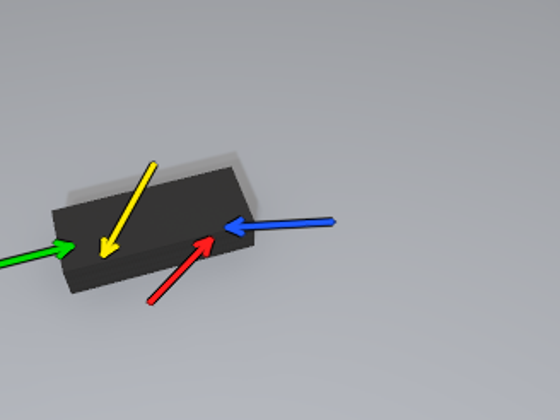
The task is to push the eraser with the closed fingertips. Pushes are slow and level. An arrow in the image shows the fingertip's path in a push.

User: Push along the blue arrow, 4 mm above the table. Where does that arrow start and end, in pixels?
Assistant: From [331, 221] to [228, 227]

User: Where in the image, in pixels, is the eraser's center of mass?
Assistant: [153, 228]

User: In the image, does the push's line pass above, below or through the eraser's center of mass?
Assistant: Through it

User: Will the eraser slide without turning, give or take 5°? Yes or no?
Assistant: Yes
